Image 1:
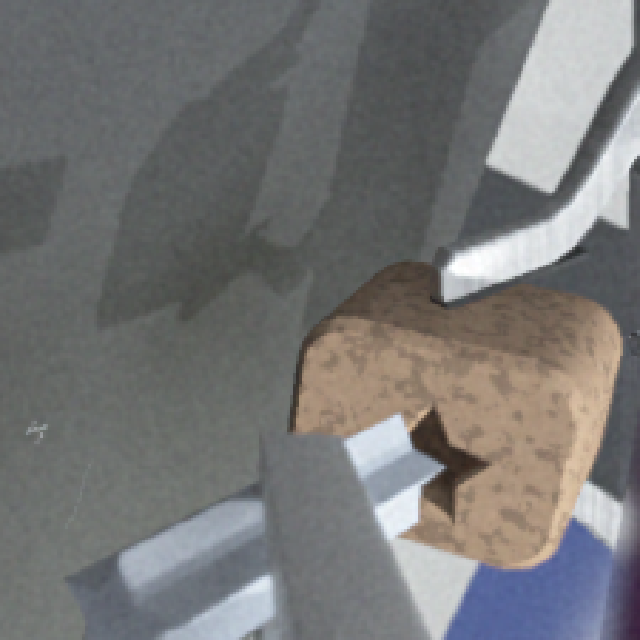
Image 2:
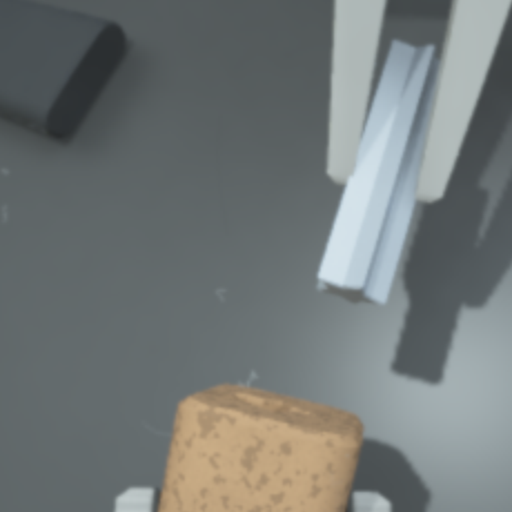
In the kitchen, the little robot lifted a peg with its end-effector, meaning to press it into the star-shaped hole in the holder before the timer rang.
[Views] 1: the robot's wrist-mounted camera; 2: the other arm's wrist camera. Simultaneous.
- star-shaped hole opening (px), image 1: (422,464)
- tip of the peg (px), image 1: (394,467)
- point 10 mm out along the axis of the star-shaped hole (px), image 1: (400,495)
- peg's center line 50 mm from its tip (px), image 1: (115,625)
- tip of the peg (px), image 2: (347,294)
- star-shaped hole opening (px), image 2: (267,403)
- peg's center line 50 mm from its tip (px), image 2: (418,58)
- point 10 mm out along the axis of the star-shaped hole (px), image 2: (279,347)
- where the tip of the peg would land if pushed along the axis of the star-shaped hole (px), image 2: (319,416)
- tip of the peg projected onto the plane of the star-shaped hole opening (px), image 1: (442,402)

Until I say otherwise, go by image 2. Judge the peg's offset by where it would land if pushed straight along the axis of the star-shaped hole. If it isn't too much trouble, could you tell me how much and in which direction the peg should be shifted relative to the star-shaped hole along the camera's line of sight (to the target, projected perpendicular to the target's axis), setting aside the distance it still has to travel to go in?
2.1 mm away from the camera

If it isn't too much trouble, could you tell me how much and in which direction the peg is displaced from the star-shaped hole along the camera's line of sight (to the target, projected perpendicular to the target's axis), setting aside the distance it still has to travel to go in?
2.1 mm toward the camera

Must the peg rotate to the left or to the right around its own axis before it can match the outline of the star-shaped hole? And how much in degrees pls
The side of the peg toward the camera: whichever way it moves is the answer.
left, 4°

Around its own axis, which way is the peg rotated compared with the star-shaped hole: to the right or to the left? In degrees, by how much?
right, 4°

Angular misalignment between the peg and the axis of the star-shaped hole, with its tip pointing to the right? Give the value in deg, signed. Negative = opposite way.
-5

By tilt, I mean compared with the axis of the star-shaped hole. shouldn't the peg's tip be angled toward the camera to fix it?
no

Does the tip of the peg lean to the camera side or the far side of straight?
It leans to the camera side, by 11°.

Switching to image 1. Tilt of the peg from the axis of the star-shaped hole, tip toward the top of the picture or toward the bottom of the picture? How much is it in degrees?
down, 5°

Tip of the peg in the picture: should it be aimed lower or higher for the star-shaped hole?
higher

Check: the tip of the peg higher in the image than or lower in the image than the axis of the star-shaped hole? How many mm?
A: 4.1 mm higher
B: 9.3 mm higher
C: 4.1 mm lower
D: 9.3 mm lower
B

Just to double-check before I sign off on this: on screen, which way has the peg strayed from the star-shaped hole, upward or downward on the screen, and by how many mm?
Upward, 9.3 mm
